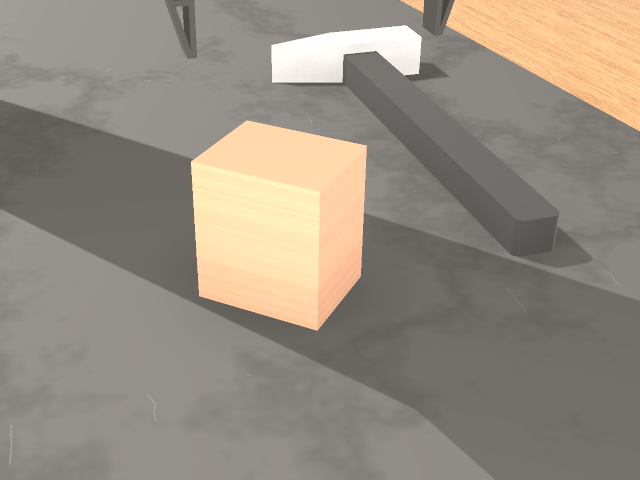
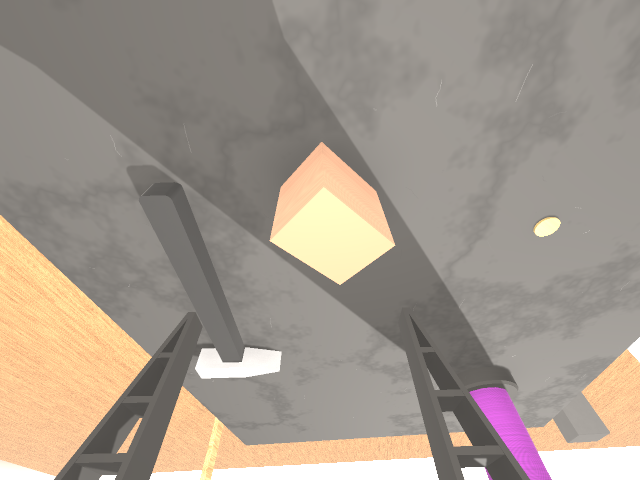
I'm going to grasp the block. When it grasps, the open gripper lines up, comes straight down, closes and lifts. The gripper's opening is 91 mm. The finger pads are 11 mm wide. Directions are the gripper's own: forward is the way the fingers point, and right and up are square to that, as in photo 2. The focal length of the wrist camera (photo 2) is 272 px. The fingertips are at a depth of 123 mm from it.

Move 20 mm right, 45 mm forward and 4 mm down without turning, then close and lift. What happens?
It slips out as the fingers close.
